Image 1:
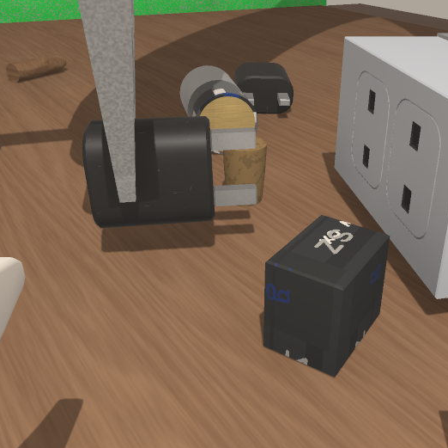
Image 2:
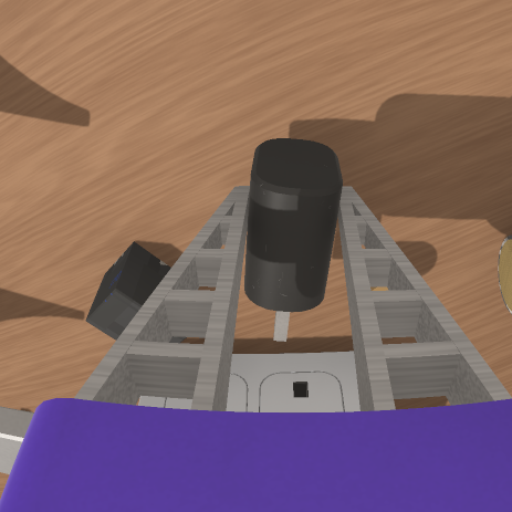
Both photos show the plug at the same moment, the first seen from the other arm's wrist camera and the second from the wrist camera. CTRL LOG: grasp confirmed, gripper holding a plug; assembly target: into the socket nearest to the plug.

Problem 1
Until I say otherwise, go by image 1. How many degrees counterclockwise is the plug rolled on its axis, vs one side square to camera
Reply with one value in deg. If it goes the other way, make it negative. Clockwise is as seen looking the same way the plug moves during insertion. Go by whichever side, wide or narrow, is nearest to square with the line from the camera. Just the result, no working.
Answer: -25.4

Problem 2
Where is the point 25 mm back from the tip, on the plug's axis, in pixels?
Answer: (184, 170)

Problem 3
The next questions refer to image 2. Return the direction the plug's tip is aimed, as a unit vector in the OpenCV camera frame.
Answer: [-0.10, 0.89, 0.45]

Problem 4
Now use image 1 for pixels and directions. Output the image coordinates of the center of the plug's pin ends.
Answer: (256, 166)

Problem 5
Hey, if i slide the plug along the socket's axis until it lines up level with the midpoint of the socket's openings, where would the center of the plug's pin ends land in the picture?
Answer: (373, 159)

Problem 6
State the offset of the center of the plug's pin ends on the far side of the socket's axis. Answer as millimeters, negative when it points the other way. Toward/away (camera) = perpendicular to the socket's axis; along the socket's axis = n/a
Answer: -3

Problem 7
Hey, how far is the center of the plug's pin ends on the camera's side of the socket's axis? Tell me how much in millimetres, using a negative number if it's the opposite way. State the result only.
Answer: +3

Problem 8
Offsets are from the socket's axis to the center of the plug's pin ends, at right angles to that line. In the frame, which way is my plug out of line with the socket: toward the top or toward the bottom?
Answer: bottom

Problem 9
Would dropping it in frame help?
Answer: No

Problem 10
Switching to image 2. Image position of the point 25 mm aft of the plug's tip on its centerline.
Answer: (287, 252)

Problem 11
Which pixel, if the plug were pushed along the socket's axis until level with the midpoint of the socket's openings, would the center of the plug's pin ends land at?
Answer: (282, 393)

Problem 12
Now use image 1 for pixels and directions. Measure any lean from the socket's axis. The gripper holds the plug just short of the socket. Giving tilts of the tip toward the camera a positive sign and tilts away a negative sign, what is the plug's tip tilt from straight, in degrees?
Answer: +5.9°

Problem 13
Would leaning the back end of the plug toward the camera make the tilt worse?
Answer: No

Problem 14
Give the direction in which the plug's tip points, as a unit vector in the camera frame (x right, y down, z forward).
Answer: [0.99, -0.06, 0.15]

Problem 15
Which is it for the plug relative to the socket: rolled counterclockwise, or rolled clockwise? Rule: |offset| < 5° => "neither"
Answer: neither

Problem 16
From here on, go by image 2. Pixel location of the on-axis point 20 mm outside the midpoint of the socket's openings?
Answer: (302, 379)

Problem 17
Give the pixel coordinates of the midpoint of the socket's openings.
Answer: (302, 411)

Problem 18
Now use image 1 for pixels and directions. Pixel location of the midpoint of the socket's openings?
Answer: (368, 129)

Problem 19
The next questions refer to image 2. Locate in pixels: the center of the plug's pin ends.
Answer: (280, 312)
